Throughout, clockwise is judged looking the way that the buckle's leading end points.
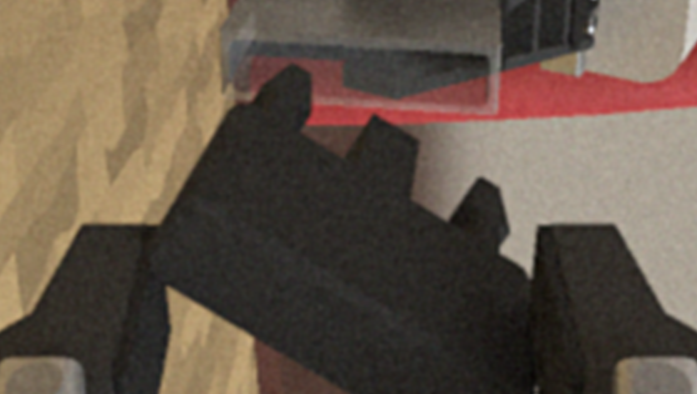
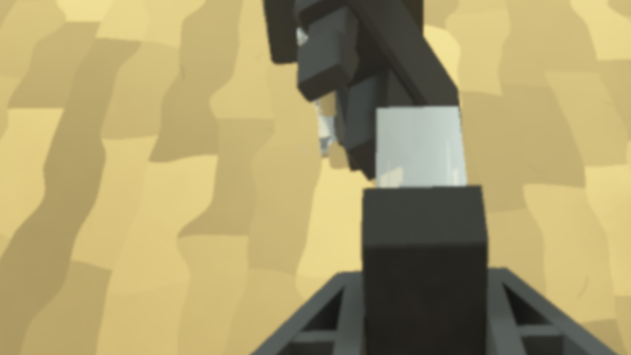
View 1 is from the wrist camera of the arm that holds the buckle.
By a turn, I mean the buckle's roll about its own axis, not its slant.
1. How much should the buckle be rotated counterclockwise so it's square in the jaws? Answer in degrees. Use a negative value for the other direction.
+30
